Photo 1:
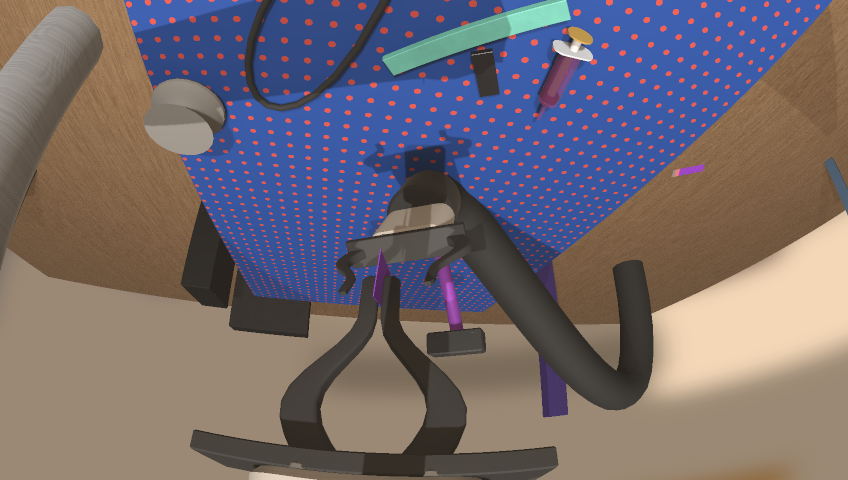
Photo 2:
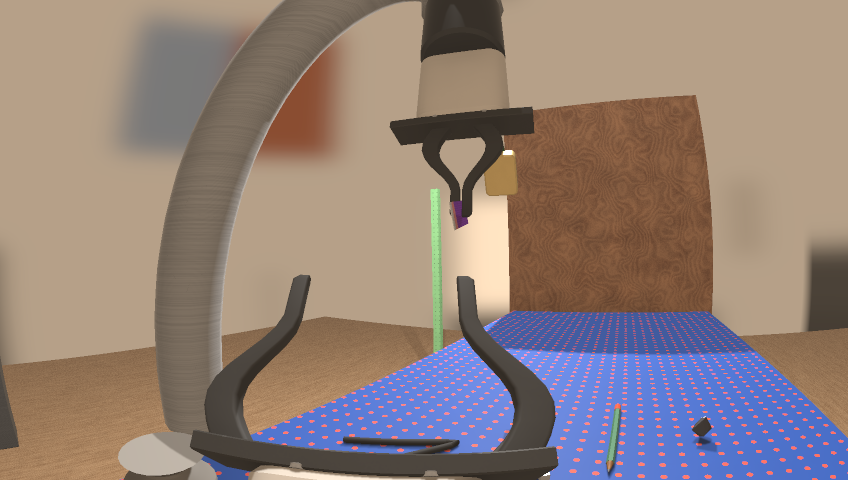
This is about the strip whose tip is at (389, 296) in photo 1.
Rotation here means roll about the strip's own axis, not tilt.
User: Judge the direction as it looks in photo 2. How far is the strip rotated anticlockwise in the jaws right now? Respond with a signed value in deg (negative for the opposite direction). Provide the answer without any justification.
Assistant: 7.2
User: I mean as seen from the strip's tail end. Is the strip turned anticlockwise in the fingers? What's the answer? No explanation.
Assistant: no
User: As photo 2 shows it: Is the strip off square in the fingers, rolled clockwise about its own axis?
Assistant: no
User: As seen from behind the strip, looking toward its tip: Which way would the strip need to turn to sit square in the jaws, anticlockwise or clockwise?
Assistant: anticlockwise
